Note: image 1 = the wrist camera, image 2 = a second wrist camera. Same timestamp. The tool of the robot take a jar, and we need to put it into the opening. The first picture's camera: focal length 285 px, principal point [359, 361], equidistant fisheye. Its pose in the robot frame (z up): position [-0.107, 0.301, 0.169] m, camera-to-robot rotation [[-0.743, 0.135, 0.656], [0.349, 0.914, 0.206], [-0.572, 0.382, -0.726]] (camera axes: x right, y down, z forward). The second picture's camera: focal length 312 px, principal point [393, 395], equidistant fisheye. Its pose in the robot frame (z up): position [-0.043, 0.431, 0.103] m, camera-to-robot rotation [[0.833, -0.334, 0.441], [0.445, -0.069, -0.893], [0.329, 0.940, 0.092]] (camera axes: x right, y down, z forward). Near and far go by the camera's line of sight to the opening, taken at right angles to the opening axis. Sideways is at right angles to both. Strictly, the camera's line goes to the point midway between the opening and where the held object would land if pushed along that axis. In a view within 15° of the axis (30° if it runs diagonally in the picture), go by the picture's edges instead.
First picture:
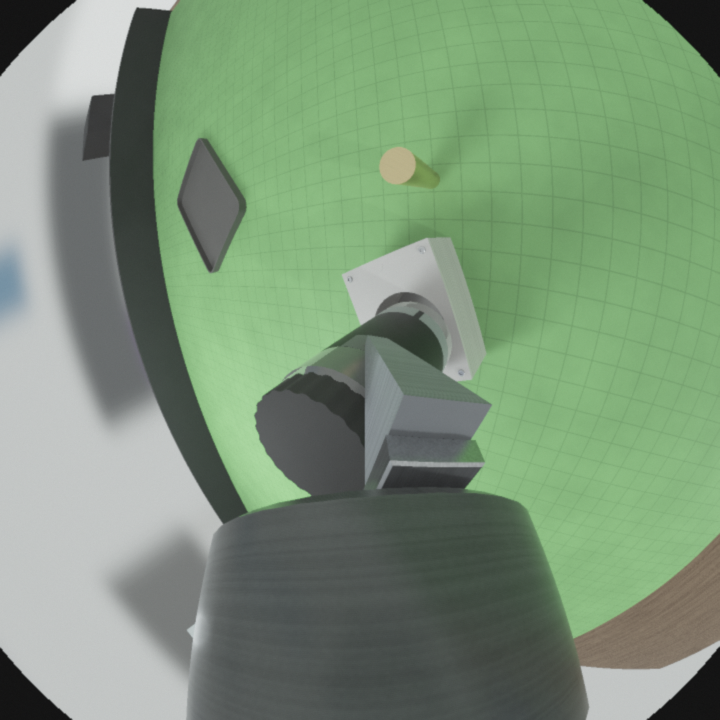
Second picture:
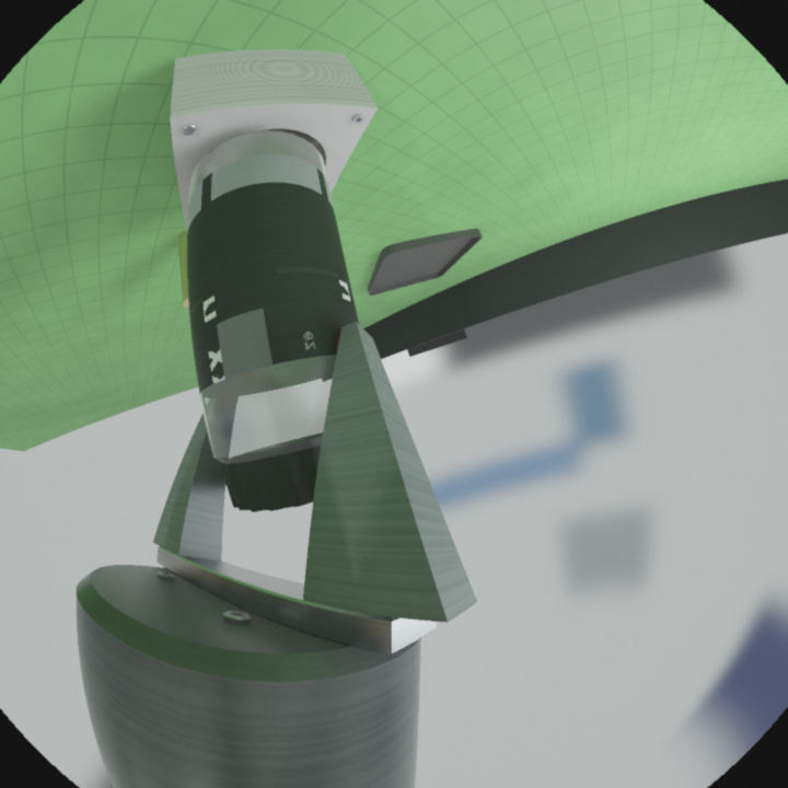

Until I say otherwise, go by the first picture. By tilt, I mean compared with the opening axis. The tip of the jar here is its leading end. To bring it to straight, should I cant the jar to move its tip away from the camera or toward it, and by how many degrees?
Tip toward the camera, 6.4°
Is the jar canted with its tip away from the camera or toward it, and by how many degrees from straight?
Tip away from the camera, 6.4°
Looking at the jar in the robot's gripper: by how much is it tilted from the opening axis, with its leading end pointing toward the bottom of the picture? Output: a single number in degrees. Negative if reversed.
-4.7
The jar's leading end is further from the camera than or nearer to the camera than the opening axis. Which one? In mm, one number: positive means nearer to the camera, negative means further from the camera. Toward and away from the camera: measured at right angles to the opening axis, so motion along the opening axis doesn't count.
1.4
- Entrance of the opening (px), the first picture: [408, 332]
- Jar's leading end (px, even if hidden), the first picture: [412, 340]
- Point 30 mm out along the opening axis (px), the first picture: [384, 348]
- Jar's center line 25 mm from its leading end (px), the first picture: [398, 356]
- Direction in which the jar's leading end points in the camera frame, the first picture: [0.45, -0.40, 0.80]
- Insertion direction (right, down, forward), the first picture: [0.57, -0.38, 0.73]
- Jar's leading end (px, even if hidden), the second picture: [257, 178]
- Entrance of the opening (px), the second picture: [262, 177]
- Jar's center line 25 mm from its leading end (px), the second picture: [261, 229]
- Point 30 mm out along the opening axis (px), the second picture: [278, 236]
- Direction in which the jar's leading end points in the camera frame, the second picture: [-0.23, -0.97, 0.00]
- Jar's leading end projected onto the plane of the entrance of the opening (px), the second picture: [255, 170]
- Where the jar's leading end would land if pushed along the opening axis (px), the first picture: [415, 338]
